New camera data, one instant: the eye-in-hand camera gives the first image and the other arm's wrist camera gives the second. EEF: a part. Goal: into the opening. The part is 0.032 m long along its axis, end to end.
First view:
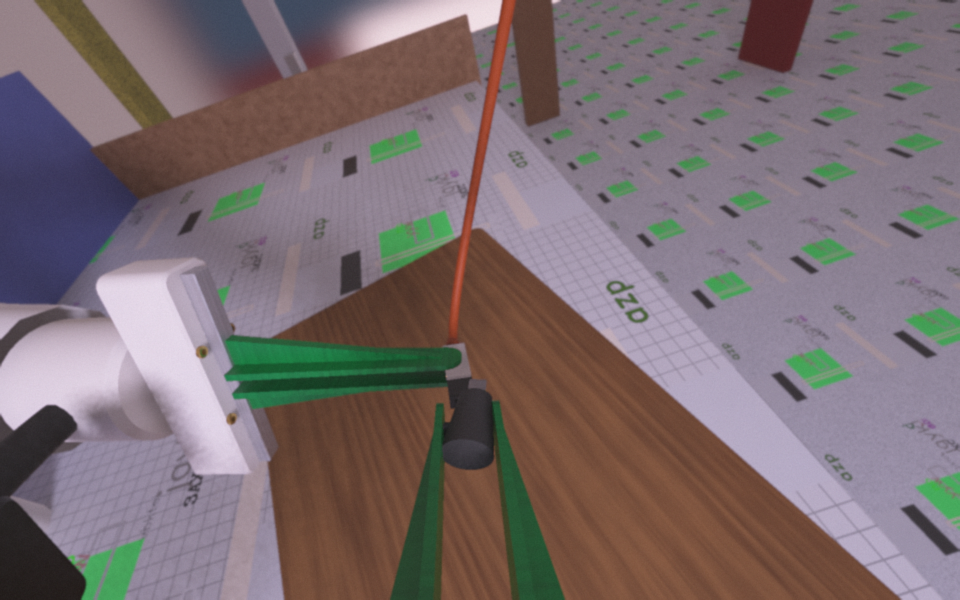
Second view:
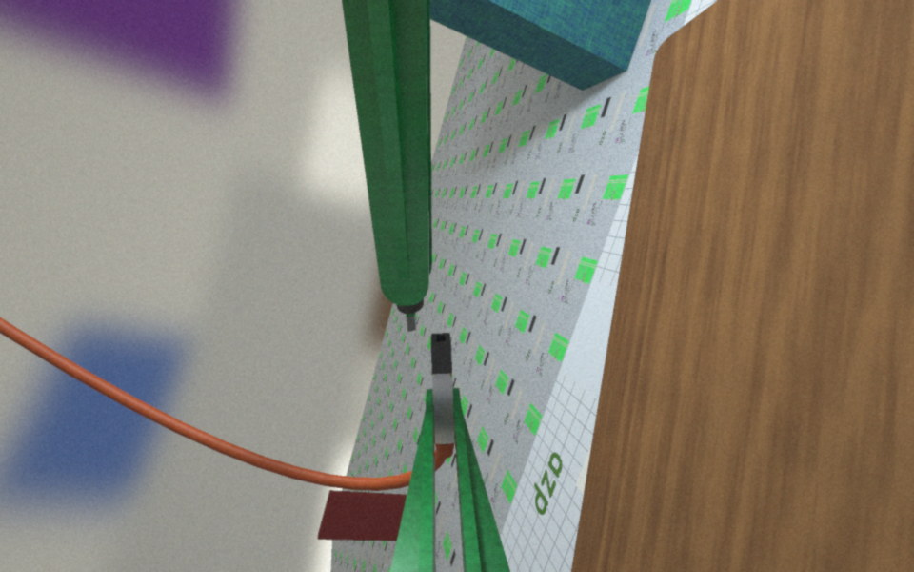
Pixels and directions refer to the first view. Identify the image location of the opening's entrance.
(462,401)
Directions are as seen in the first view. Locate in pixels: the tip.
(478,382)
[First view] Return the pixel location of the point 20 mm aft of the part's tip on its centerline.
(471,423)
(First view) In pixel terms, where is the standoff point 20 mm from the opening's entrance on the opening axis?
(470,443)
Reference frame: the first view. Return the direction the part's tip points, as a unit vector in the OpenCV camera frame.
[0.13, -0.43, 0.90]
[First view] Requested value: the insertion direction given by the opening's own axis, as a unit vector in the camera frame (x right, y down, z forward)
[-0.12, -0.42, 0.90]
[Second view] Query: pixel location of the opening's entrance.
(440,338)
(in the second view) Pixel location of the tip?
(412,326)
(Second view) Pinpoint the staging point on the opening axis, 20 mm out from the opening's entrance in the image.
(438,274)
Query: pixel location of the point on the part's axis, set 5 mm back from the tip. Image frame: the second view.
(411,313)
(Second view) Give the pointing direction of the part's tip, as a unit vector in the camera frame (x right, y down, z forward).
[0.04, 0.88, 0.48]
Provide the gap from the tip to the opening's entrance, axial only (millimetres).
2.0 mm
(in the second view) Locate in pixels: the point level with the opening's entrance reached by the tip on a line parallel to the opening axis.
(412,332)
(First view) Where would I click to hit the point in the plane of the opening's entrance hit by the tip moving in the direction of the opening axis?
(477,378)
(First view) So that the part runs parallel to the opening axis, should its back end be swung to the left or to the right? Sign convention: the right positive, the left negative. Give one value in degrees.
14
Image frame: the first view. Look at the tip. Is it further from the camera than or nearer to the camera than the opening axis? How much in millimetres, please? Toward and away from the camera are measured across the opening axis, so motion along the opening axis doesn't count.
nearer, 8.4 mm
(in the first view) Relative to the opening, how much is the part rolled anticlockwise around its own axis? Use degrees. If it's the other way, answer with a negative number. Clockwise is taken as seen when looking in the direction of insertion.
-2
